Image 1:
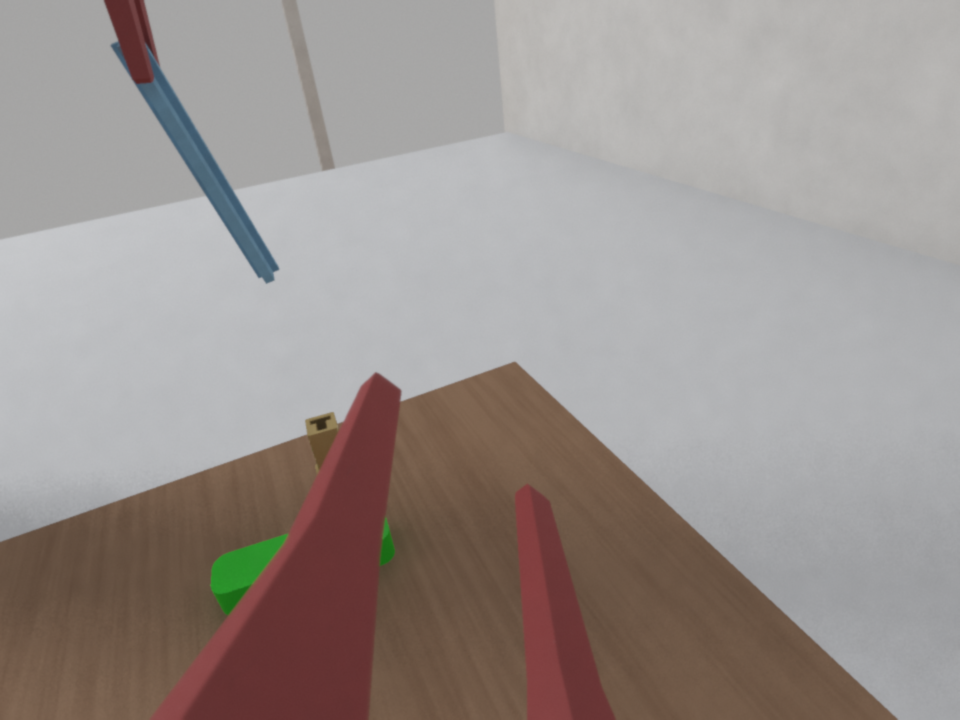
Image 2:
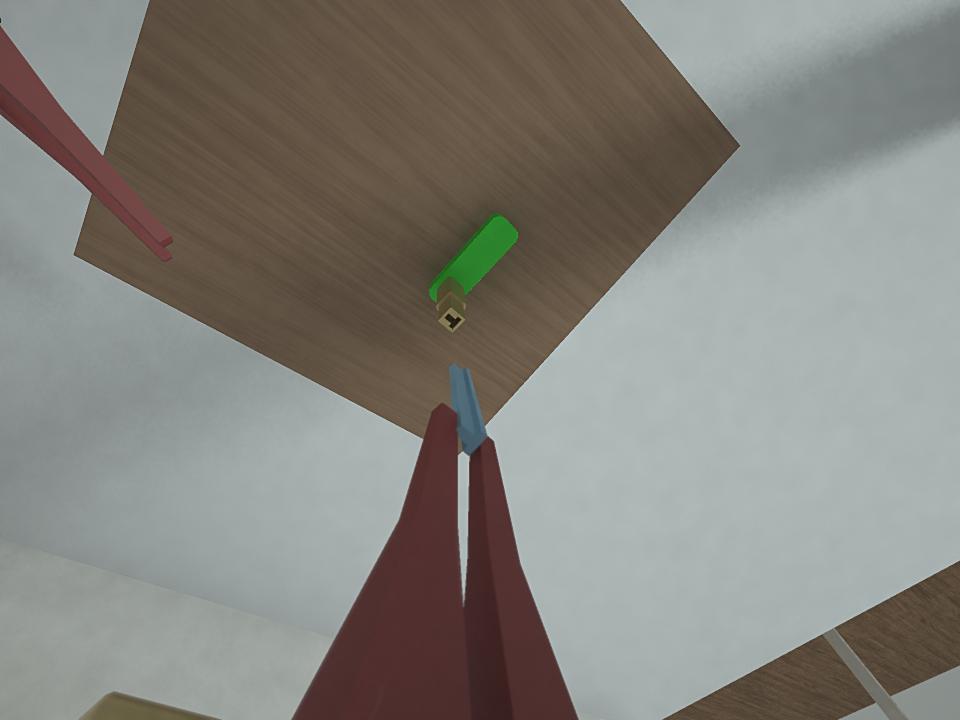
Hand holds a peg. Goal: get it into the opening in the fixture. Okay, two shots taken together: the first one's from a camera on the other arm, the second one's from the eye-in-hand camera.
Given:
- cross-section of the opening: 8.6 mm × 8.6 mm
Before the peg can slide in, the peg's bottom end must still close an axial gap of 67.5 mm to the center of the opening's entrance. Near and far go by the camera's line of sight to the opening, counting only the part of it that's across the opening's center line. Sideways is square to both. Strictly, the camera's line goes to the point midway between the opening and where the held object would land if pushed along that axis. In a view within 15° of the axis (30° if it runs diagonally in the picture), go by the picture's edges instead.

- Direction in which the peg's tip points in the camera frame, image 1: [0.24, 0.68, 0.69]
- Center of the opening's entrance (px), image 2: (451, 320)

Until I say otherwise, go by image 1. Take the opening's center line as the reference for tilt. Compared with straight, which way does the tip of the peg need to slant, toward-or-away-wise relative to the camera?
Toward the camera

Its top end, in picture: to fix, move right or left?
right

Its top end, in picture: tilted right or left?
left
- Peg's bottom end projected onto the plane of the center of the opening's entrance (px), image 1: (316, 423)
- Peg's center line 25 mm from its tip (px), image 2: (459, 384)
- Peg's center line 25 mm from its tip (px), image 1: (233, 218)
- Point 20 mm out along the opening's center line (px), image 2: (452, 332)
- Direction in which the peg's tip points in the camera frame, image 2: [-0.08, -0.23, 0.97]
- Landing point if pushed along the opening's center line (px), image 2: (454, 319)
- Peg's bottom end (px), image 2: (457, 370)
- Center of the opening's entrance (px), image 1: (320, 423)
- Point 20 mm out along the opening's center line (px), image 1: (308, 384)
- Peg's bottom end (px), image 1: (269, 276)

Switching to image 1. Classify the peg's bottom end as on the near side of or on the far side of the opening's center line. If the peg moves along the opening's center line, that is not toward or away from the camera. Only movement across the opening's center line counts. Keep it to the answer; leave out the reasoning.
Far side

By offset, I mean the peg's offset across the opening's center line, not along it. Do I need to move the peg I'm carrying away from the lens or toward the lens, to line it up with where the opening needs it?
I need to move it toward the lens.

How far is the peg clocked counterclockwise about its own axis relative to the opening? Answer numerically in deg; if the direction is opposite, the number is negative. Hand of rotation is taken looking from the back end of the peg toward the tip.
-1

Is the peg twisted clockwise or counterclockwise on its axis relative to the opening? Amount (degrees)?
1 degree clockwise

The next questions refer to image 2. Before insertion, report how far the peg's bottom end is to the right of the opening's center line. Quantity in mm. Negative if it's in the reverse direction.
2.0

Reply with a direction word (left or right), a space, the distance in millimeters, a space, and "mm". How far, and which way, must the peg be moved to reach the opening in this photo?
left 2.0 mm
